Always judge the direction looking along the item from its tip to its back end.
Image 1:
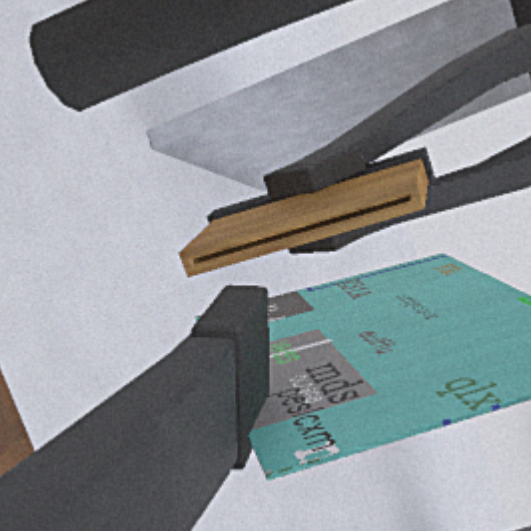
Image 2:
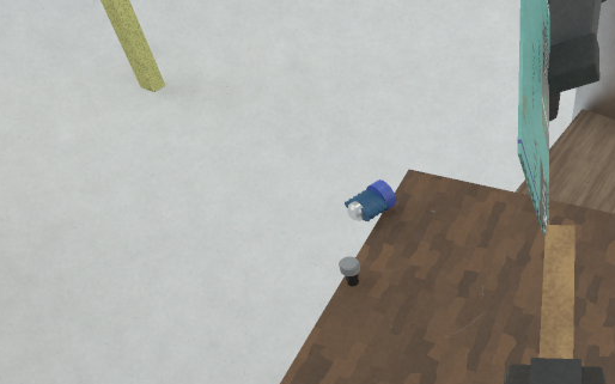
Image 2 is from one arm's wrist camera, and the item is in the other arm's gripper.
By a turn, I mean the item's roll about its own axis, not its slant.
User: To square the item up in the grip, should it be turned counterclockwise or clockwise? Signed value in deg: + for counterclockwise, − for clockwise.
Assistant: 13
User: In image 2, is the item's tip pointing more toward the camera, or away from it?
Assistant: toward
